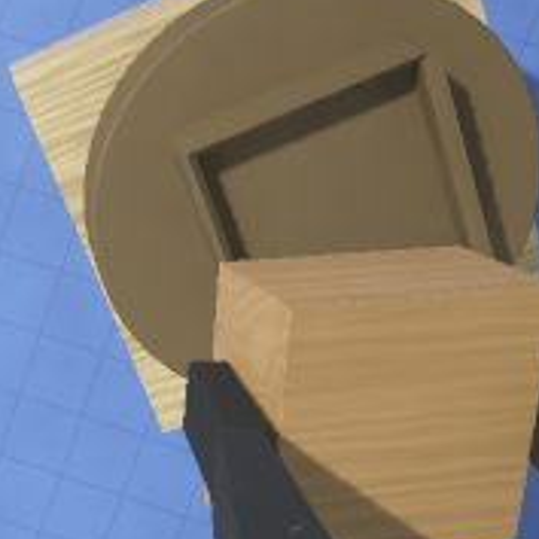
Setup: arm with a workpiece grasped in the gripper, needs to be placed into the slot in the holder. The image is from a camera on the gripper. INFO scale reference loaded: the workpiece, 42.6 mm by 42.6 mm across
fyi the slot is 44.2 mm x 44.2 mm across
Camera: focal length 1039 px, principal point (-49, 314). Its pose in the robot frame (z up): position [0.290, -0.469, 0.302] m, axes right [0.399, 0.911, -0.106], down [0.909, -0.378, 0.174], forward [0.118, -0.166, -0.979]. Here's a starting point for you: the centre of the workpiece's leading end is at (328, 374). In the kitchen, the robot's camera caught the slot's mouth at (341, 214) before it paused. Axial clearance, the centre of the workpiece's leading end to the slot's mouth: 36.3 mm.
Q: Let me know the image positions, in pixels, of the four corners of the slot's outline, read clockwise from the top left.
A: (197, 159), (424, 63), (479, 266), (267, 348)

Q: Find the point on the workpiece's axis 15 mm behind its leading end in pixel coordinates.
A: (377, 409)

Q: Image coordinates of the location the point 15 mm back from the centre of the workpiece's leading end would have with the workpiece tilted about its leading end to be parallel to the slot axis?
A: (359, 416)

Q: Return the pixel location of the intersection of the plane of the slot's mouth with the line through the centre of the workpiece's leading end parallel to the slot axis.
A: (269, 294)

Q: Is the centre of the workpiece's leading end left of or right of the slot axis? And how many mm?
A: 12 mm left

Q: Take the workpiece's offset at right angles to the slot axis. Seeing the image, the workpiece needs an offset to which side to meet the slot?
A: The right

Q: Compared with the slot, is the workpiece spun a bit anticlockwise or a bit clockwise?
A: clockwise

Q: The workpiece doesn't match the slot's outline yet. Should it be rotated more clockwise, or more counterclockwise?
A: It should be rotated more counterclockwise.

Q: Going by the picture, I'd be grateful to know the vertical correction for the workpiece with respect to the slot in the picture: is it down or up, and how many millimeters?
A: Up, 17 mm

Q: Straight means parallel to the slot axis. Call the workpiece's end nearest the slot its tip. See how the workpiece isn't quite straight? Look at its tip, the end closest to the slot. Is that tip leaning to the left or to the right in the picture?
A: Left

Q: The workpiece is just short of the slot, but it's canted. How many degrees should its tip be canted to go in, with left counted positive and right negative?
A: -11°

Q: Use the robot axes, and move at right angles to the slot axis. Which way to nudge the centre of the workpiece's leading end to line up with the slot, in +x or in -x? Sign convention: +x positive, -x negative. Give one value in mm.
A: -10

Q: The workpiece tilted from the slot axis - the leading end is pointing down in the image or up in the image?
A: Down

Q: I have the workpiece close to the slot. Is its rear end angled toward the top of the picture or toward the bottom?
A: Top

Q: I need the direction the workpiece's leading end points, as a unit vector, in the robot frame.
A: [-0.25, -0.20, -0.95]

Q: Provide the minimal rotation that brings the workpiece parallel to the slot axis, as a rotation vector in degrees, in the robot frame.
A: [11, 0, -3]

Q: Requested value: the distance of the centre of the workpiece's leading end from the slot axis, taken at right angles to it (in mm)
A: 21
